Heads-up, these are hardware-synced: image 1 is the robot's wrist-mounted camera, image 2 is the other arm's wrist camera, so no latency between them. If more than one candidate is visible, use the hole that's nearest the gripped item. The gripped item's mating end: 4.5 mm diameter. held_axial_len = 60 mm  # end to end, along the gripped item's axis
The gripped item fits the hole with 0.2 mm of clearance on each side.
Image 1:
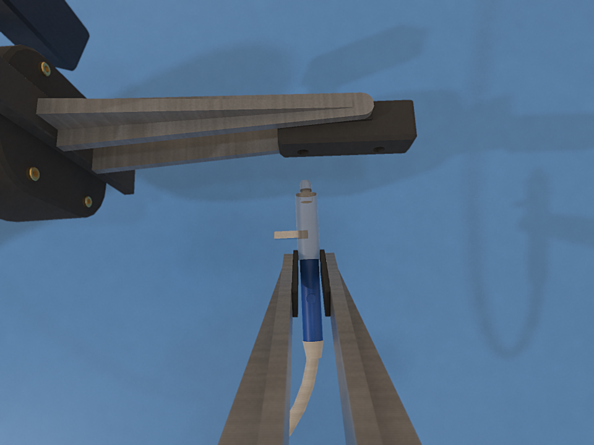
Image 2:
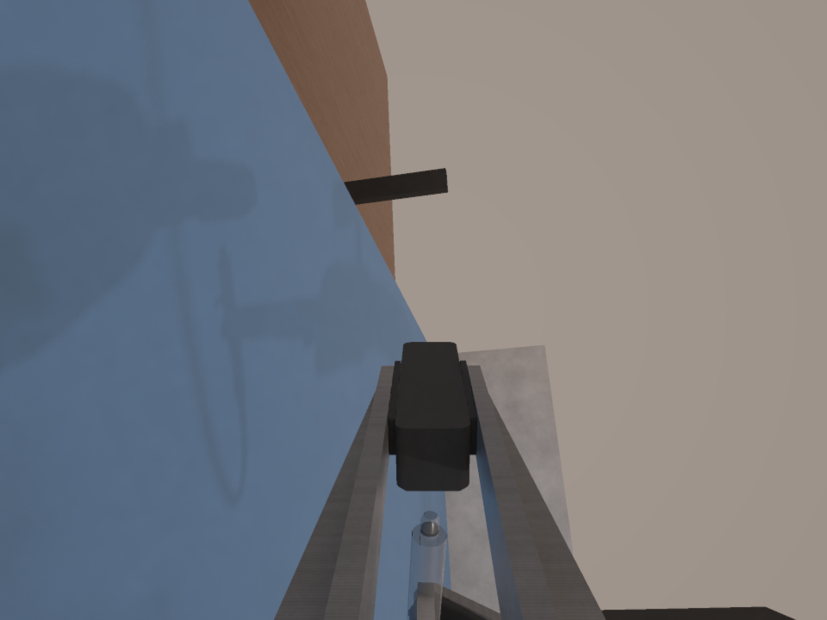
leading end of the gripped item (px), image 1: (305, 180)
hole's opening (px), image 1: (303, 152)
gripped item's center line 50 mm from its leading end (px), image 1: (311, 311)
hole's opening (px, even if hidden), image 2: (425, 469)
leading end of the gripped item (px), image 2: (430, 515)
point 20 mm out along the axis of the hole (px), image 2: (425, 542)
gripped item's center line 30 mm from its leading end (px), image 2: (423, 614)
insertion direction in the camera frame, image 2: [-0.01, -0.96, -0.28]
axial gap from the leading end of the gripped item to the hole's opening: 12.7 mm
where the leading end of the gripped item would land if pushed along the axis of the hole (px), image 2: (430, 468)
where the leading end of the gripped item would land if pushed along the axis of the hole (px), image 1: (304, 150)

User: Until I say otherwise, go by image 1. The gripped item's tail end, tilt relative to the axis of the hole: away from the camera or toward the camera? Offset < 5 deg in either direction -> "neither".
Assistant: neither

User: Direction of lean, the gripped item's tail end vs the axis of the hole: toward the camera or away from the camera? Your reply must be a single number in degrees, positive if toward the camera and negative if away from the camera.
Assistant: -4

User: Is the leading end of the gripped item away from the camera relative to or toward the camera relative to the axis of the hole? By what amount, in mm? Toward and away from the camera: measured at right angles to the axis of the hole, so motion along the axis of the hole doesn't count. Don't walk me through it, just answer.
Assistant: toward, 1.2 mm

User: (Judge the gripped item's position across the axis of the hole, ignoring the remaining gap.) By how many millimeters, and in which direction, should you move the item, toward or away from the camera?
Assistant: 1.2 mm away from the camera
